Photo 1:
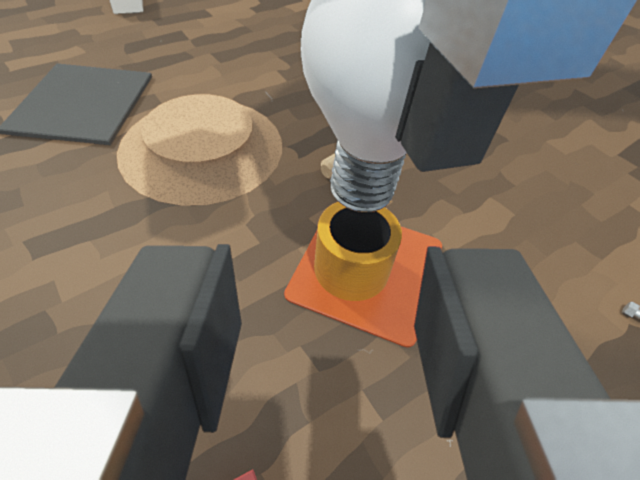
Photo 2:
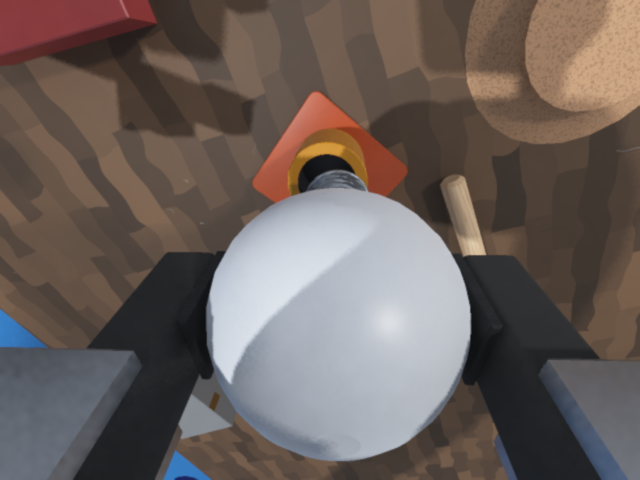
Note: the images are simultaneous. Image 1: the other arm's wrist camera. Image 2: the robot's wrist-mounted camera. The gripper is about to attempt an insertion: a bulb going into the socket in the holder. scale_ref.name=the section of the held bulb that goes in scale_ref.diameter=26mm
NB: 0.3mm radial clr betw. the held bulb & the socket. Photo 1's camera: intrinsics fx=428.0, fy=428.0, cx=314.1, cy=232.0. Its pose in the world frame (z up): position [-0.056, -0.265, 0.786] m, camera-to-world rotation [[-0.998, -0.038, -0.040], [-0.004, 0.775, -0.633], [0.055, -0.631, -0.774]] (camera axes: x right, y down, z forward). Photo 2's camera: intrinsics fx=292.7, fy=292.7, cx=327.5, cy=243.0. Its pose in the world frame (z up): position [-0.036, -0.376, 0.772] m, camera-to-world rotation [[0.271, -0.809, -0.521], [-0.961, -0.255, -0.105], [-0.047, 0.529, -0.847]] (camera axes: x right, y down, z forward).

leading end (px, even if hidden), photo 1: [361, 190]
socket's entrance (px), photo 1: [360, 228]
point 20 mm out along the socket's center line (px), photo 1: [367, 196]
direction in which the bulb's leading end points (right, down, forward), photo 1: [-0.08, 0.65, 0.76]
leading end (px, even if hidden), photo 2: [337, 199]
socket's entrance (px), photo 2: [327, 184]
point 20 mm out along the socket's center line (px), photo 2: [324, 202]
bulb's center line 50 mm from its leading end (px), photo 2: [336, 285]
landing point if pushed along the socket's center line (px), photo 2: [338, 183]
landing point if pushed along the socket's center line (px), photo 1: [355, 220]
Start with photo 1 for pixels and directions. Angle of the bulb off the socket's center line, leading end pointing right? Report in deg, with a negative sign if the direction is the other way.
-1
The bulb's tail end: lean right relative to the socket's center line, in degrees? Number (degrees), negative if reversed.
+1
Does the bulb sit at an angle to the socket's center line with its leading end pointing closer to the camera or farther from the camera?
closer
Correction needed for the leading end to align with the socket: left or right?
right
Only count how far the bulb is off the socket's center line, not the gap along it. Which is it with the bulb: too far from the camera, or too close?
Too far from the camera, 4 mm.
